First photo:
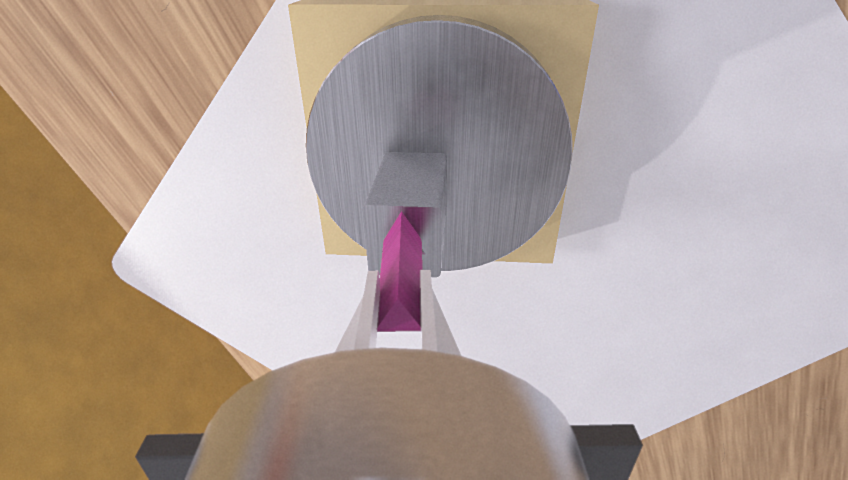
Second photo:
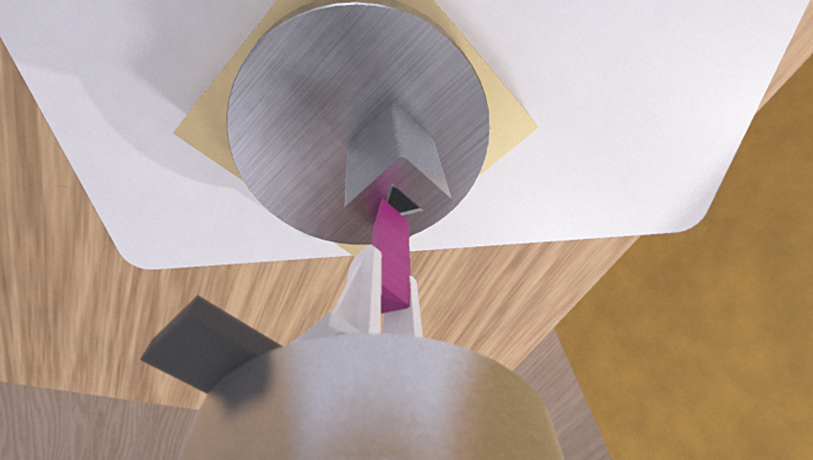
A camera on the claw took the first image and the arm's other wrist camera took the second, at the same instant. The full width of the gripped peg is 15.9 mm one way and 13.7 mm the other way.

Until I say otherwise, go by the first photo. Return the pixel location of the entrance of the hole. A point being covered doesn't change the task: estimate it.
[403, 242]
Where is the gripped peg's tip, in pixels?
[402, 230]
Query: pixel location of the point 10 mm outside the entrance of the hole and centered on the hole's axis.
[400, 256]
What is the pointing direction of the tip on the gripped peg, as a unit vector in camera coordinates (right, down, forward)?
[-0.02, -0.55, 0.84]
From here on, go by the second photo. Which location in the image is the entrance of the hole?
[398, 205]
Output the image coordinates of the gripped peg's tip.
[387, 216]
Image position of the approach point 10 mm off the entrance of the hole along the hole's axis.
[400, 219]
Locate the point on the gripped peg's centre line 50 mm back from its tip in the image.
[385, 295]
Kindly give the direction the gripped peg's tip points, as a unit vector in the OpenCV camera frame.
[-0.02, -0.55, 0.84]
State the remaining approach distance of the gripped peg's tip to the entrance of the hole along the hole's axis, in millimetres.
1.0 mm
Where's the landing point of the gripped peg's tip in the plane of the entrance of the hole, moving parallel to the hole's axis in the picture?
[387, 214]
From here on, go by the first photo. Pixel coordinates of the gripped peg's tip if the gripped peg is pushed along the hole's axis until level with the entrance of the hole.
[402, 229]
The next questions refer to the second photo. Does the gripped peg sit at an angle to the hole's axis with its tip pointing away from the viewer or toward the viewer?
Away
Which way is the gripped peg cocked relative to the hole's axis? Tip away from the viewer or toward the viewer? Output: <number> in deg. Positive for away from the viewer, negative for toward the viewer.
5
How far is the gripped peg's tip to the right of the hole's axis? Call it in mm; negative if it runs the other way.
-5.1
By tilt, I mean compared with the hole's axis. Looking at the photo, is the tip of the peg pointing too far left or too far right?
It's pointing too far right.
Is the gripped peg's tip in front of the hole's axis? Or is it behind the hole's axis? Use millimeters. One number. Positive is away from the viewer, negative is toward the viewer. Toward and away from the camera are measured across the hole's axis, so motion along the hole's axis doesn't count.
4.3
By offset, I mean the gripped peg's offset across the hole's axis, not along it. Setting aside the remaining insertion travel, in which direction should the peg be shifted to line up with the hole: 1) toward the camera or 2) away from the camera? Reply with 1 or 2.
1
